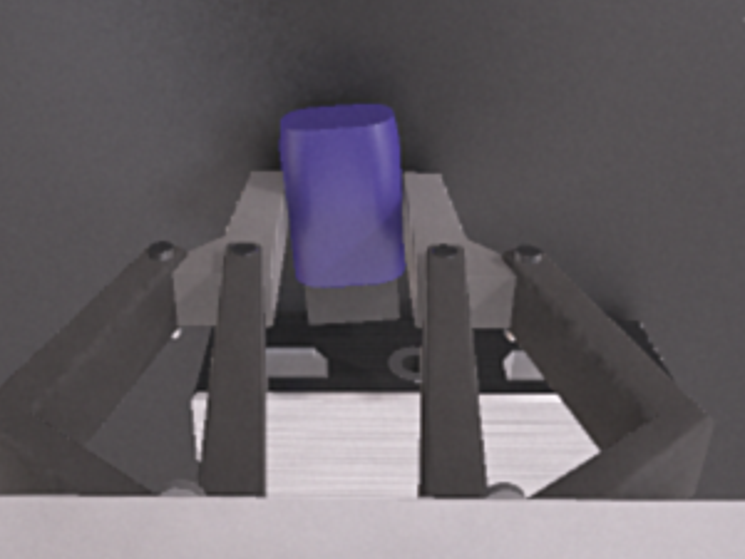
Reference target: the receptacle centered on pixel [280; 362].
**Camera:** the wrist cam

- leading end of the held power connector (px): (354, 310)
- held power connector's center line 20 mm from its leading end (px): (347, 237)
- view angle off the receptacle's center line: 52.5°
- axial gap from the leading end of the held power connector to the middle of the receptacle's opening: 9 mm
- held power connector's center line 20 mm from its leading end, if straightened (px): (355, 237)
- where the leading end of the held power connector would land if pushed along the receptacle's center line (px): (353, 342)
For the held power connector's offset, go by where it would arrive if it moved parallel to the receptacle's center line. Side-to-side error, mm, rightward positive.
18 mm
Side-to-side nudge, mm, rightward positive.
-18 mm
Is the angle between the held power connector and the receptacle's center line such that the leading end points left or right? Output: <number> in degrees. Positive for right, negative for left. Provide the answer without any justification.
5.1
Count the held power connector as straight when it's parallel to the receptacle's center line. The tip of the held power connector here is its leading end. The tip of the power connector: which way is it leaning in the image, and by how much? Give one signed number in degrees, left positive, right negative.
-5.1°
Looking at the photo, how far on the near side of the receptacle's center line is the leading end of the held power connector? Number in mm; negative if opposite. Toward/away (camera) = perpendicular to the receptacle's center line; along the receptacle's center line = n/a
-7
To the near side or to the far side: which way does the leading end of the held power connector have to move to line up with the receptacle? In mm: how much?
7 mm to the near side
